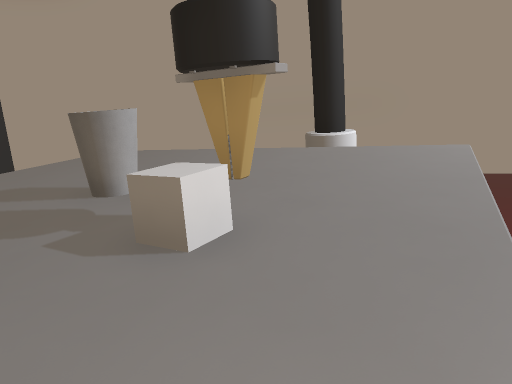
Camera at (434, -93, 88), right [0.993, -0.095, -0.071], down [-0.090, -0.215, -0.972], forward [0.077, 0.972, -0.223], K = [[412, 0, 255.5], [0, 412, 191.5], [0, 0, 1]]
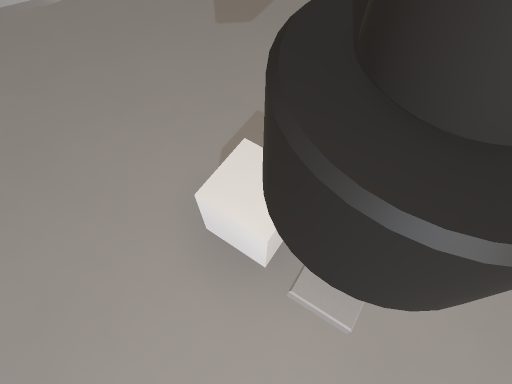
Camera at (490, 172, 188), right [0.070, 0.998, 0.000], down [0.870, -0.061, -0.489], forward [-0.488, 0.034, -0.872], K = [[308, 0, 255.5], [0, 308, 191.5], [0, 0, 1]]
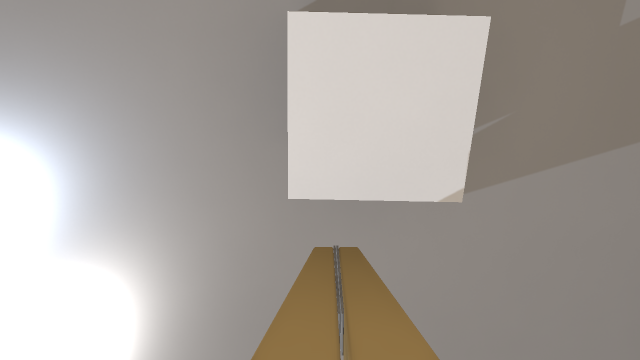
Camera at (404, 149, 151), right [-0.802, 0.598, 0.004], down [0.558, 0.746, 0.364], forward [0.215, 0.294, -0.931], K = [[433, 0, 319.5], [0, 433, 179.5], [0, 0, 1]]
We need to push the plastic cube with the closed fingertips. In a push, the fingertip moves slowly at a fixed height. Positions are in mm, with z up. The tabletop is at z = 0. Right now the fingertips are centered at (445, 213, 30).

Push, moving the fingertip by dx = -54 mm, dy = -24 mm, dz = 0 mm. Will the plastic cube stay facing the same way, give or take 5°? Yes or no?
No
